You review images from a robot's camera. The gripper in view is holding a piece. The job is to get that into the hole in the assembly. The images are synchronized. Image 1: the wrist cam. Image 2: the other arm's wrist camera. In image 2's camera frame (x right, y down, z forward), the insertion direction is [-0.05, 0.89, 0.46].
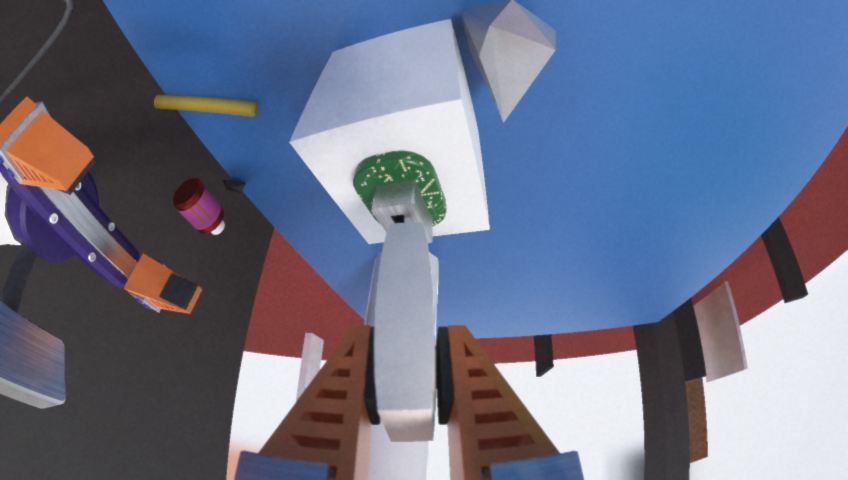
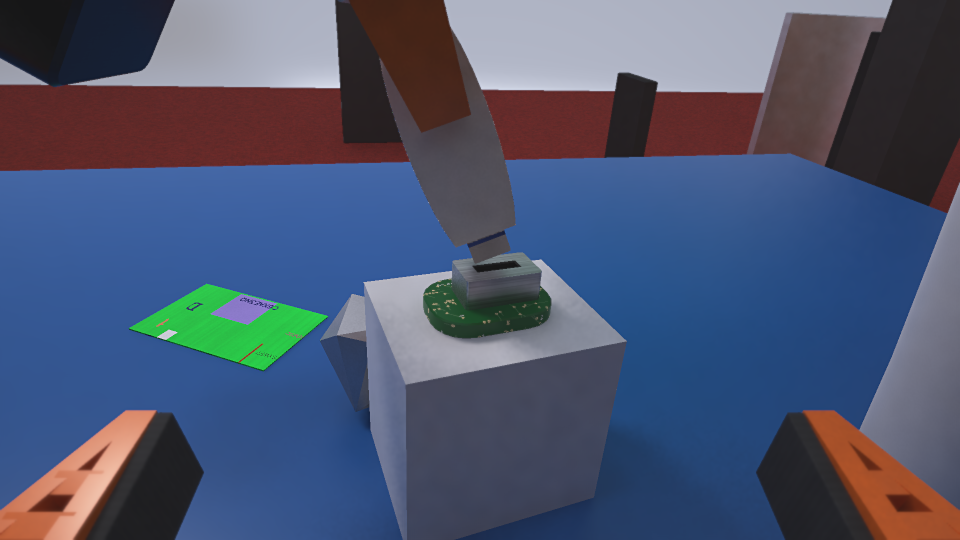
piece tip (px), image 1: [408, 231]
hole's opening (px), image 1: [403, 227]
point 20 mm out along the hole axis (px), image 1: [400, 275]
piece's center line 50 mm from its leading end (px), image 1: [408, 345]
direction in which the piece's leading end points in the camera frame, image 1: [0.00, -0.61, 0.79]
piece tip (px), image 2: [492, 256]
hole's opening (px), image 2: [496, 266]
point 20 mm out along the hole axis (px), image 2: [501, 210]
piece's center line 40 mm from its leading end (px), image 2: [451, 143]
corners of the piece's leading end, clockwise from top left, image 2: [474, 261], [509, 248], [510, 250], [475, 263]
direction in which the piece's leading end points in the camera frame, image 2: [0.32, 0.85, 0.41]
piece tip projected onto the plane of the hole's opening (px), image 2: [492, 263]
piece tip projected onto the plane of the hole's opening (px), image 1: [409, 225]

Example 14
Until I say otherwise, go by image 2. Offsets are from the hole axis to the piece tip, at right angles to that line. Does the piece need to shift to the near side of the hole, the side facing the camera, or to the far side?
near

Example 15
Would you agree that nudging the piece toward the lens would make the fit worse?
No

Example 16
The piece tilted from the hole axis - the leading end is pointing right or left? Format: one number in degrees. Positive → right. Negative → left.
22

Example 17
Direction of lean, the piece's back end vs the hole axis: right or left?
left

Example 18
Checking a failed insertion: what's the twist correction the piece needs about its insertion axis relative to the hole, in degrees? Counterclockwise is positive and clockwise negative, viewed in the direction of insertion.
12°

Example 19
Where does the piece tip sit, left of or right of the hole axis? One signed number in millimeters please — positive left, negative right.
1.7

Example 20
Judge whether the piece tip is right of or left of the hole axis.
left

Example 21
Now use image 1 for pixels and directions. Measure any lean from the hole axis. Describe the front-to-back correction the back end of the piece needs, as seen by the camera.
Leaning away from the camera
